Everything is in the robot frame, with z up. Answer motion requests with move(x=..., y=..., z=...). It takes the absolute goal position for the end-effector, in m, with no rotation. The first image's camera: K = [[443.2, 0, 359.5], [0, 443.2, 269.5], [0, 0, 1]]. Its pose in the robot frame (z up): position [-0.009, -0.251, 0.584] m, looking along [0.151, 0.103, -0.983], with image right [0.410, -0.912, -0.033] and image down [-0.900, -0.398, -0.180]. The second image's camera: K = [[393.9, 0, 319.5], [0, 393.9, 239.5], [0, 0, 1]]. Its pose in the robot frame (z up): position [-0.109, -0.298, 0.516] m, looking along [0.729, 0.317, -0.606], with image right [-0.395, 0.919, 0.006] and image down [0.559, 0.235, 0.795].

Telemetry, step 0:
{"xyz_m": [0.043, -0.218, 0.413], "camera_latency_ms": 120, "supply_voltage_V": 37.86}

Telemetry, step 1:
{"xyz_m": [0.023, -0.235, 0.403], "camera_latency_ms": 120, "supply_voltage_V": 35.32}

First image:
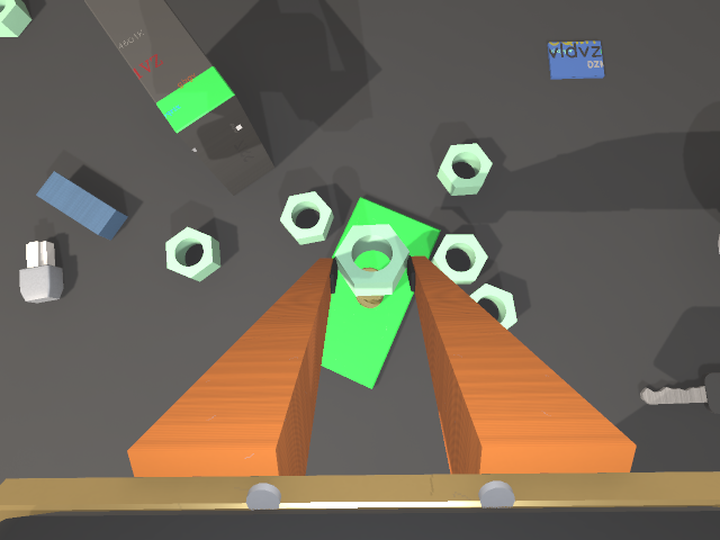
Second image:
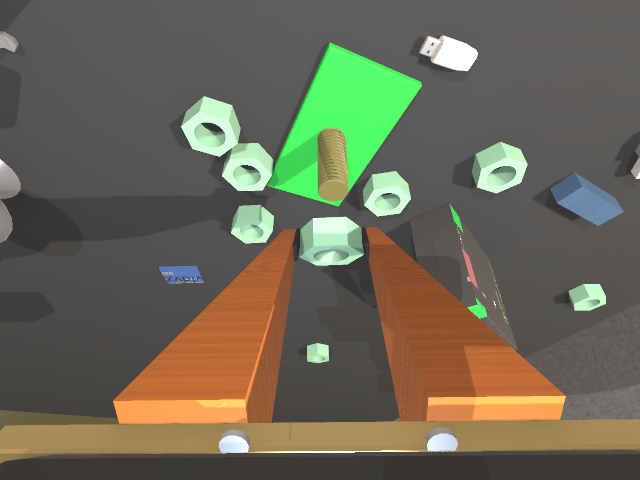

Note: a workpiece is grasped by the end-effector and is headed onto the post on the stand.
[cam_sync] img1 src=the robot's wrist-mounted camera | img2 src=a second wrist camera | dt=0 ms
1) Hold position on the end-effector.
move(x=0.023, y=-0.235, z=0.403)
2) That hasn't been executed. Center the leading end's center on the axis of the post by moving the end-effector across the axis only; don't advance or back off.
move(x=0.019, y=-0.235, z=0.403)
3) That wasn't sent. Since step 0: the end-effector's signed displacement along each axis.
[-0.020, -0.017, -0.010]
